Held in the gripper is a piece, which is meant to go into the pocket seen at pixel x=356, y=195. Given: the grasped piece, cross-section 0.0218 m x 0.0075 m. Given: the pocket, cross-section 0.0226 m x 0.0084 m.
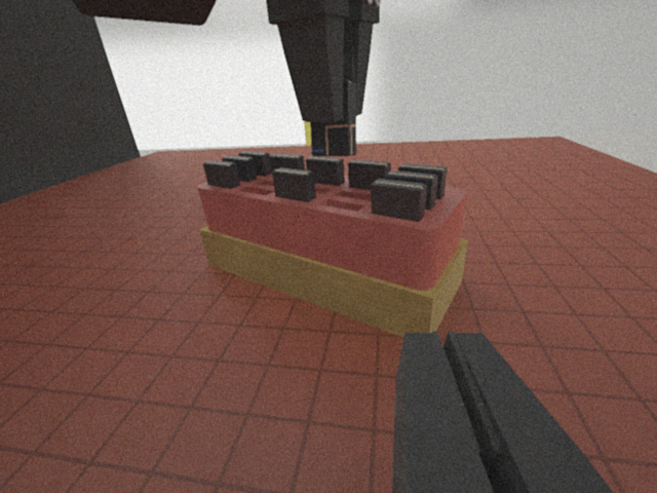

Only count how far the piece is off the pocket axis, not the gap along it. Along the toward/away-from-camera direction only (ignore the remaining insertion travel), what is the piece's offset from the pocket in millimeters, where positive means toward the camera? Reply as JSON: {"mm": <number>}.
{"mm": -3}
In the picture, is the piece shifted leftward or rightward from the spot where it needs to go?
It's shifted leftward.
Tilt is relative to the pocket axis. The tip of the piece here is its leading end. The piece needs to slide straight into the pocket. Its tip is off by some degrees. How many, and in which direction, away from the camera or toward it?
9 degrees, toward the camera.
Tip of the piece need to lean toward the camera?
No
